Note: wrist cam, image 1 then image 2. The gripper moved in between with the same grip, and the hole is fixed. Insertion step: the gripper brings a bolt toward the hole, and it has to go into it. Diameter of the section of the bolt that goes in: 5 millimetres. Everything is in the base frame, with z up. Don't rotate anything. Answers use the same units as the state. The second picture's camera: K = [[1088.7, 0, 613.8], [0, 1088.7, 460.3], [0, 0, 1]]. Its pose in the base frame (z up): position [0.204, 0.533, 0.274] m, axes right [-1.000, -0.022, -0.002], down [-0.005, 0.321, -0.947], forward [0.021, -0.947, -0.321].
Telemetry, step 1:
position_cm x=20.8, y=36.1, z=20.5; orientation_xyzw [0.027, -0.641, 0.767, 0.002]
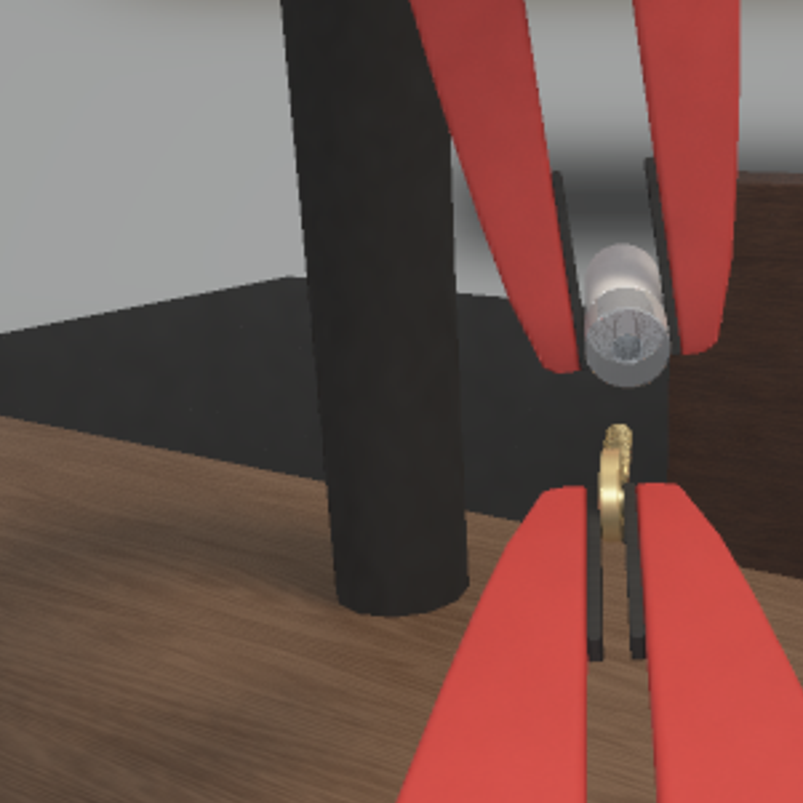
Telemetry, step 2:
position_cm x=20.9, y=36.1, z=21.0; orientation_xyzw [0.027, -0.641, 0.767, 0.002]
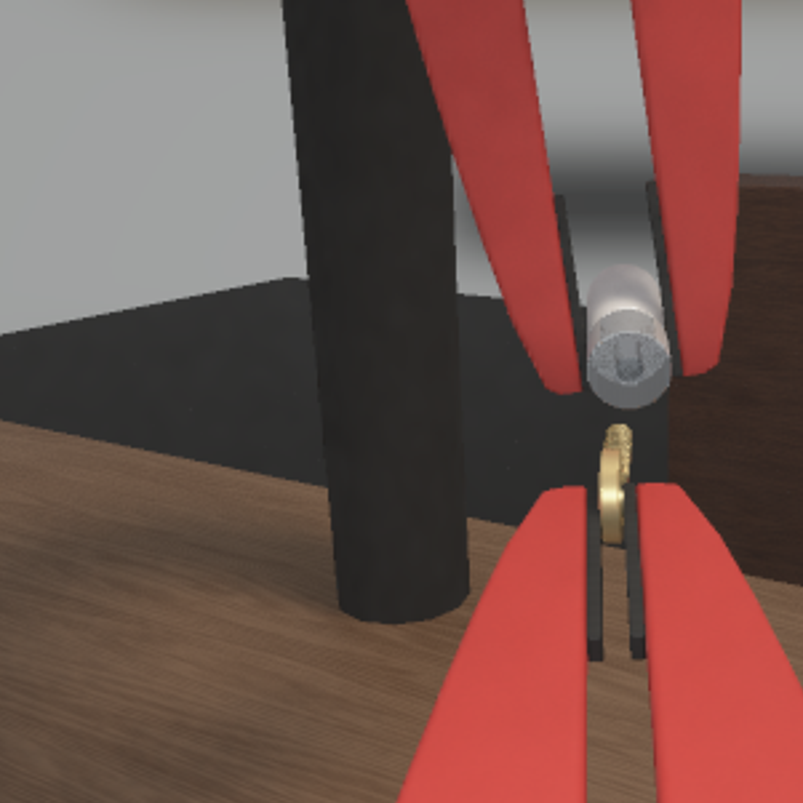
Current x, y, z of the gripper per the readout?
x=20.9, y=36.1, z=21.0
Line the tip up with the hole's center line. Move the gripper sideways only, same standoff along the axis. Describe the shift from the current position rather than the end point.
x=-0.3, y=0.0, z=0.3
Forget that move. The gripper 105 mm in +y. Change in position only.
x=0.0, y=10.5, z=0.0
